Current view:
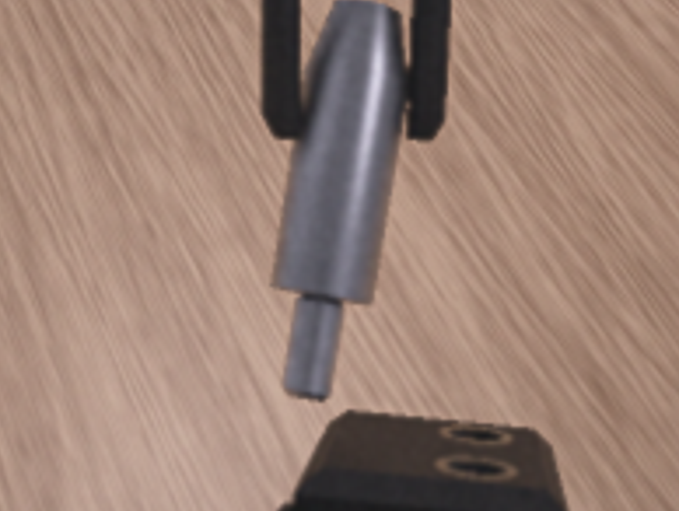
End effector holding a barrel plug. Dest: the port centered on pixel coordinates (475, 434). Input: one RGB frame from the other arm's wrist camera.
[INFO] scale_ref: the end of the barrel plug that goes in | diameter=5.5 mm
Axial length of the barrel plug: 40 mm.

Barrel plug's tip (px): (305, 398)
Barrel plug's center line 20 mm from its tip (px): (335, 209)
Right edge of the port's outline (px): (503, 437)
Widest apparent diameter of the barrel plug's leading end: 36 px
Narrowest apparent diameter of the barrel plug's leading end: 1 px
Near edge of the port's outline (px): (477, 440)
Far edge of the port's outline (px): (474, 428)
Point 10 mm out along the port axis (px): (485, 346)
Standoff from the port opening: 3.3 mm
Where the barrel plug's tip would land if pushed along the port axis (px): (303, 429)
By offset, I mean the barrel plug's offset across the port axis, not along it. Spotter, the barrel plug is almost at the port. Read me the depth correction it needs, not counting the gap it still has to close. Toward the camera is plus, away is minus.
-5.3 mm
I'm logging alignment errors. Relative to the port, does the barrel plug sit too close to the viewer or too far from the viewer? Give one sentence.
It sits too close to the viewer.
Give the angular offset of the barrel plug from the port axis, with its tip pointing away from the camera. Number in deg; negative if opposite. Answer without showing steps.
-10
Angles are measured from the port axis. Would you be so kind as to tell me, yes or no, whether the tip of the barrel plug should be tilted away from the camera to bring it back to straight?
Yes
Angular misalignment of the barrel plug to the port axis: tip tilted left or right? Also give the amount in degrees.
5 degrees left
